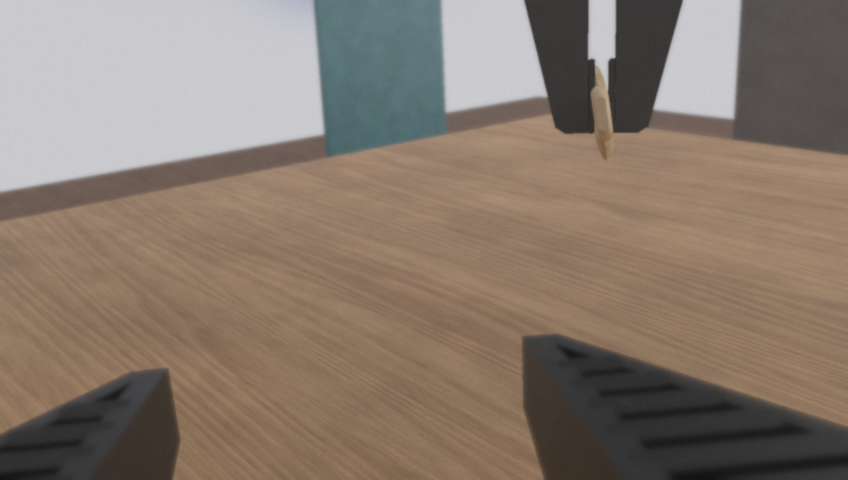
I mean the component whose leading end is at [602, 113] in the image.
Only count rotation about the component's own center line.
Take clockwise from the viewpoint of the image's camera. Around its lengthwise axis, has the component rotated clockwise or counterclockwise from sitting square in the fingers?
Counterclockwise

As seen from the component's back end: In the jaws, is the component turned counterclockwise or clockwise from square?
Clockwise

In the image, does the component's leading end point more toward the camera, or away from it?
Toward

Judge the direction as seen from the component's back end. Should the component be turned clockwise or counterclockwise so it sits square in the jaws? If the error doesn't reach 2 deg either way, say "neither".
Counterclockwise
